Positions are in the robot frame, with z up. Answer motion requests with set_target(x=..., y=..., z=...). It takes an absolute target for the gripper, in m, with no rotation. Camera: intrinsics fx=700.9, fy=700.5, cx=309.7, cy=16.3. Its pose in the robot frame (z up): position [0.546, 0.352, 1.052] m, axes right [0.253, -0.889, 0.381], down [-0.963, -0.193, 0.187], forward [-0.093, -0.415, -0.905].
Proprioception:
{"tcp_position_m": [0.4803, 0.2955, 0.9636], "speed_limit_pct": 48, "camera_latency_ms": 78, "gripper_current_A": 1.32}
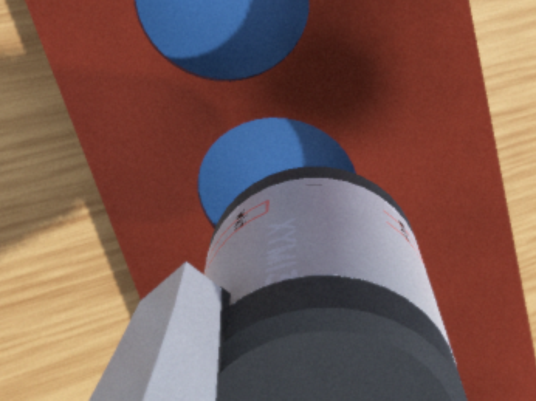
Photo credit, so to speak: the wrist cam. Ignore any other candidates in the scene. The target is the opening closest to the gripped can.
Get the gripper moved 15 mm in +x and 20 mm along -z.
set_target(x=0.4953, y=0.2955, z=0.9436)

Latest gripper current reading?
1.32 A
